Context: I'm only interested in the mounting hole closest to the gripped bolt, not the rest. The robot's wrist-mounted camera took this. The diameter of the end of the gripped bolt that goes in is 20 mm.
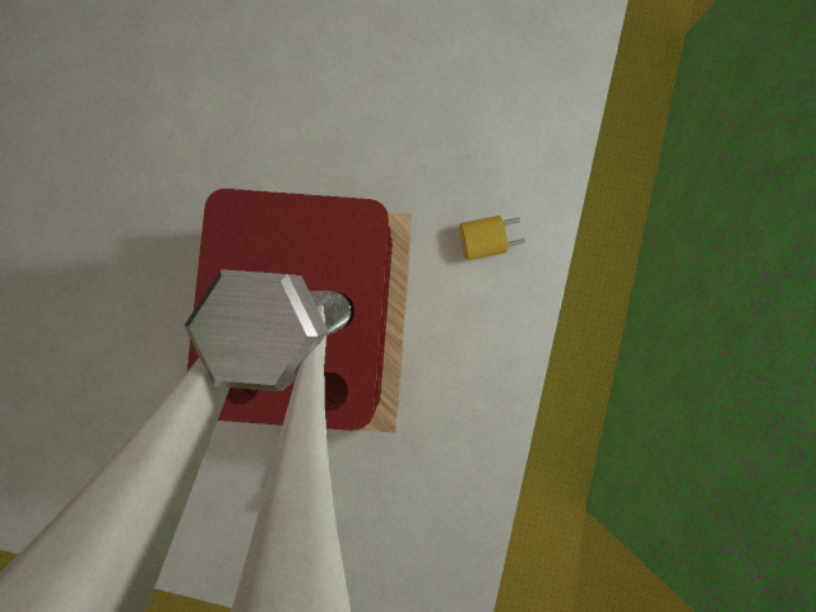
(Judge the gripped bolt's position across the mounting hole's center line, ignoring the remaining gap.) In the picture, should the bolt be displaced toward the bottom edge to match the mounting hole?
No

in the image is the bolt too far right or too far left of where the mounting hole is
too far right

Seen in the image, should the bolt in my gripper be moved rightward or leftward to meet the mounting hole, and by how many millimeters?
Leftward, 3.2 mm

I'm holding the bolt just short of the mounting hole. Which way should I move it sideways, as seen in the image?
Left.

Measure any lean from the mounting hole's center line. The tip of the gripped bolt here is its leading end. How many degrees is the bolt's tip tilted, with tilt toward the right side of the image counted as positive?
2°

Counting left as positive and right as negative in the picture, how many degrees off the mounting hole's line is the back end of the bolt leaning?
2°

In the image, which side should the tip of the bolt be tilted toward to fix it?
Left

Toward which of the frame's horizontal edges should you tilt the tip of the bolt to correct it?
Toward the bottom edge
